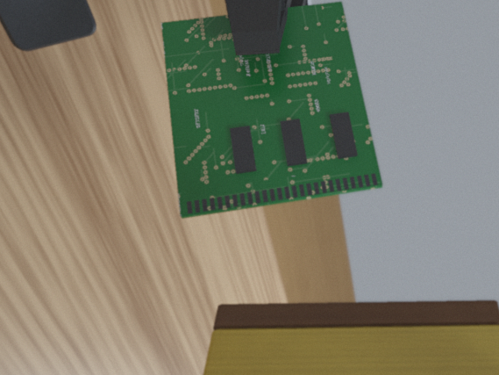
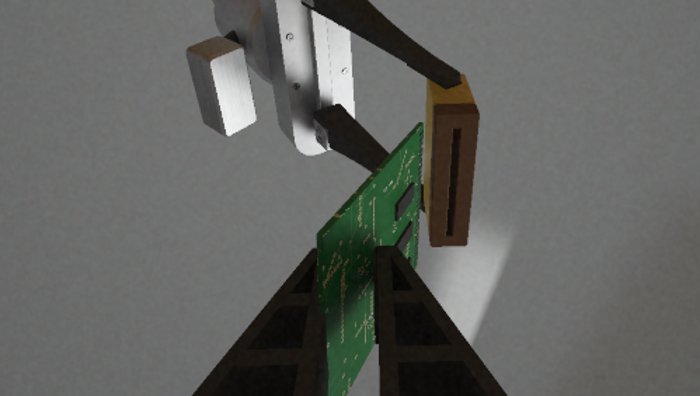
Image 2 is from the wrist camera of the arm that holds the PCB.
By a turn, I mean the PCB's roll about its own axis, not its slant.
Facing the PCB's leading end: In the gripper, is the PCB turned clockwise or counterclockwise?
Counterclockwise
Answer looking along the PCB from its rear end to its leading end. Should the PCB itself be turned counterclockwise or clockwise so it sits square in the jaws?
Counterclockwise
